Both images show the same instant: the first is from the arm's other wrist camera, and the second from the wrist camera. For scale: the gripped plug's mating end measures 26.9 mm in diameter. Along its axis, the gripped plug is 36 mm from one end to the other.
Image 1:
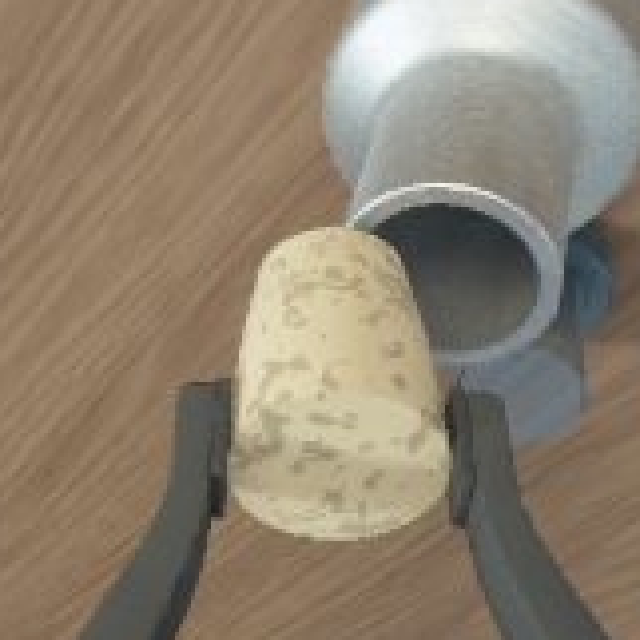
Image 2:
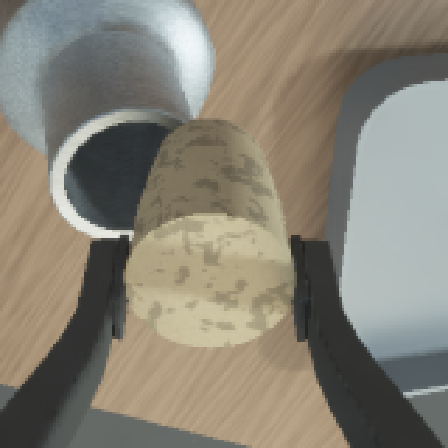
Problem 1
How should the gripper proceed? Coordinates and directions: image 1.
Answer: Tilt the gripped plug's rear end 13° left, pivoting on its leading end. Move the gripped plug 0.0158 m right and 0.0042 m to the near side. Then push it straight in.
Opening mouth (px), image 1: (445, 281)
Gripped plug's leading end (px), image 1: (332, 286)
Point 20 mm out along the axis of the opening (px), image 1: (425, 372)
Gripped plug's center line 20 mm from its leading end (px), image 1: (335, 382)
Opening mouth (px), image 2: (130, 178)
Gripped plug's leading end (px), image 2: (210, 165)
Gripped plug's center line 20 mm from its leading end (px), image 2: (210, 225)
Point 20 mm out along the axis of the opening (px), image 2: (145, 240)
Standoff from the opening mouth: 0.0026 m
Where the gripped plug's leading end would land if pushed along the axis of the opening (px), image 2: (207, 158)
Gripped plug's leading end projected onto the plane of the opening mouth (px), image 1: (335, 275)
